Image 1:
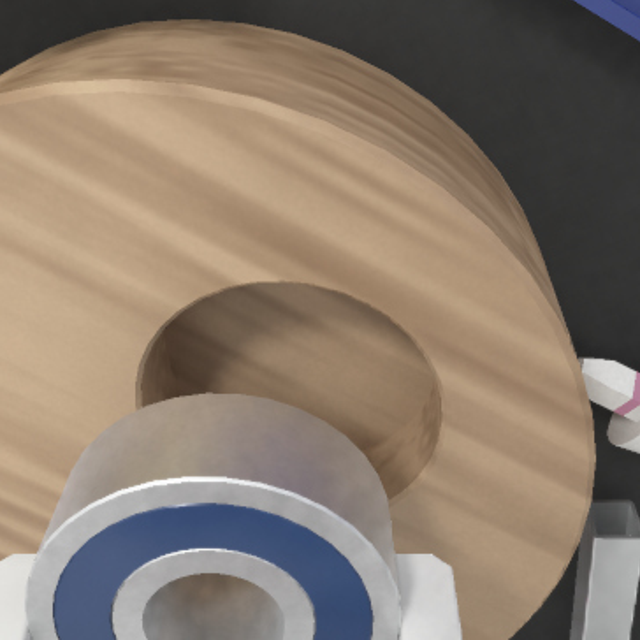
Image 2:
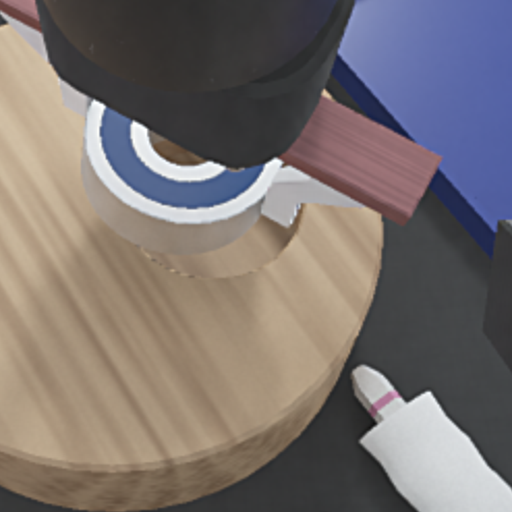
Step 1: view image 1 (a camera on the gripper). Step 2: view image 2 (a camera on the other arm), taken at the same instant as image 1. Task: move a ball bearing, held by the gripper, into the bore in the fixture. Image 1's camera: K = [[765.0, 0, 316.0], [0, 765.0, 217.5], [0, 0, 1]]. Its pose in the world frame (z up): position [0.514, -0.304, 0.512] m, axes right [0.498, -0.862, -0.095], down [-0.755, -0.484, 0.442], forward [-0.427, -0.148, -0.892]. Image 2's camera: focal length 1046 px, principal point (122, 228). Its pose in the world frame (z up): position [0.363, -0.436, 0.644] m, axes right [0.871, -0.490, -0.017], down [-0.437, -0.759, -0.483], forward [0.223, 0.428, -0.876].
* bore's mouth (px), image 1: (288, 415)
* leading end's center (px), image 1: (227, 527)
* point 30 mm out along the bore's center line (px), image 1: (254, 595)
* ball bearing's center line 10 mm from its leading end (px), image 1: (218, 590)
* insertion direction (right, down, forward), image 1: [0.09, -0.44, 0.89]
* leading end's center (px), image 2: (176, 169)
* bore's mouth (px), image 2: (211, 194)
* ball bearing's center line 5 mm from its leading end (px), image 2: (179, 158)
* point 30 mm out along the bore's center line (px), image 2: (219, 123)
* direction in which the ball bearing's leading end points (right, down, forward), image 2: [-0.09, 0.47, 0.88]
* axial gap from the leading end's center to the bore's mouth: 15.2 mm
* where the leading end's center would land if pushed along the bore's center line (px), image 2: (174, 203)
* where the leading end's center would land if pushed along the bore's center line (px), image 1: (247, 447)

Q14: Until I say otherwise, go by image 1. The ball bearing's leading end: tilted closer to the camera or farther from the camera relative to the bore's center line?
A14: farther

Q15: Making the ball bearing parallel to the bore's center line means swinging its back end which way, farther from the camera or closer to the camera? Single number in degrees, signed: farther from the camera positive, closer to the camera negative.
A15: 4

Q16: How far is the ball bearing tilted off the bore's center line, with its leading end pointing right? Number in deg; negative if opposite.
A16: -5

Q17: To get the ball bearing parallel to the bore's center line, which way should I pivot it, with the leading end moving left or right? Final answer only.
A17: right

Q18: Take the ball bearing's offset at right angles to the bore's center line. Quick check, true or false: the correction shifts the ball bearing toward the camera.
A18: True

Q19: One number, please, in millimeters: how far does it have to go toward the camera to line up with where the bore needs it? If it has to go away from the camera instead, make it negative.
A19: +7.8 mm

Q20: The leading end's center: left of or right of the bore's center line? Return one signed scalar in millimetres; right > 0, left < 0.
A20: -5.1

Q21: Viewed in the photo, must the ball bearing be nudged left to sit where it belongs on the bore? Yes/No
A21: No

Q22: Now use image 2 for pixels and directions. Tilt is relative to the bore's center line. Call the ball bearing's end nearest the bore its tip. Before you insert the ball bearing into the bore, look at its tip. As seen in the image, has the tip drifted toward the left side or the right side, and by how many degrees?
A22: The left side, 6 degrees

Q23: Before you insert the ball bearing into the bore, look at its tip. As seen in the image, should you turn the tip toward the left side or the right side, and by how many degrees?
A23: The right side, 6 degrees
